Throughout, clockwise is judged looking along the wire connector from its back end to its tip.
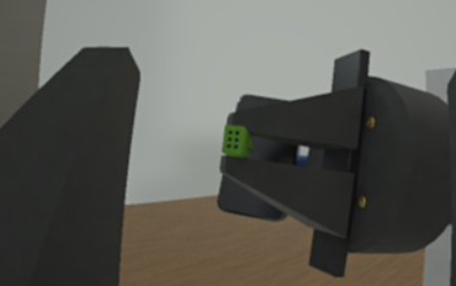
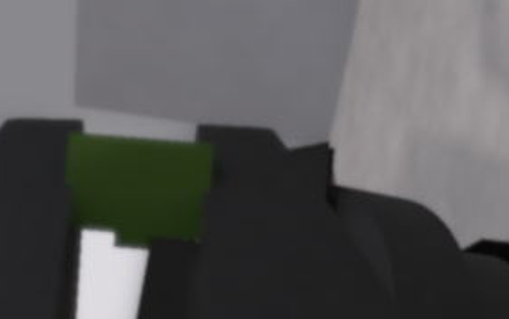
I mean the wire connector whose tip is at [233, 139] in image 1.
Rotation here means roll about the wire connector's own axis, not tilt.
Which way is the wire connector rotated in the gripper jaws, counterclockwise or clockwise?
Clockwise
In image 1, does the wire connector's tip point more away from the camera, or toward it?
Toward
